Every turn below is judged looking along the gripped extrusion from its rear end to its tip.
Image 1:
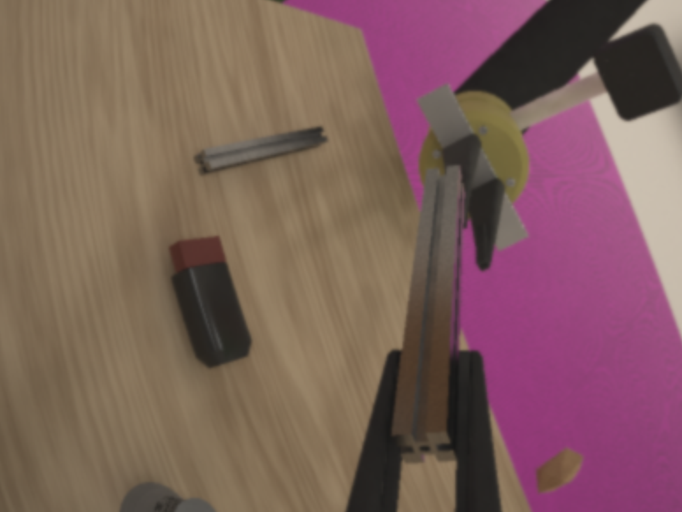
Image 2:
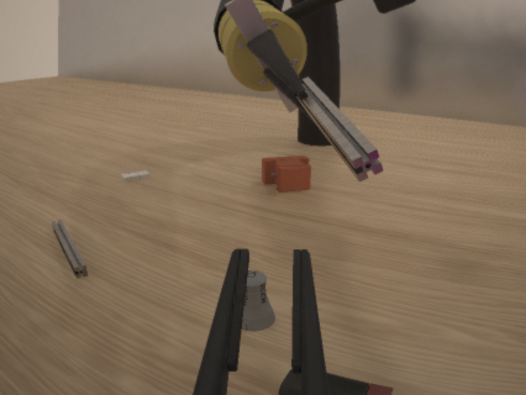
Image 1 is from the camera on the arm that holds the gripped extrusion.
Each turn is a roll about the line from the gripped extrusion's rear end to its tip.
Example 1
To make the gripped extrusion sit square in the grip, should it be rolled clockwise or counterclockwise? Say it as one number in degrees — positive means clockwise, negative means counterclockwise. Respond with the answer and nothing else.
9
